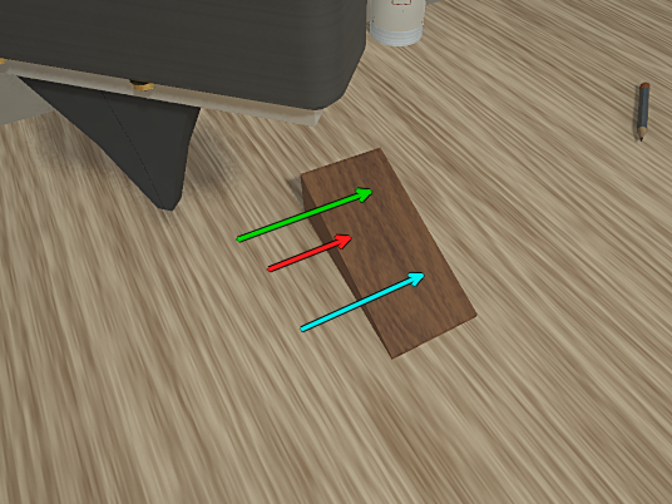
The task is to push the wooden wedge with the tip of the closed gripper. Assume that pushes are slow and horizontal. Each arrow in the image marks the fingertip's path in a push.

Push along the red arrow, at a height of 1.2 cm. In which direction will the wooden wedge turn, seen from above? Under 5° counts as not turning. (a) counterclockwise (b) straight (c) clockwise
b
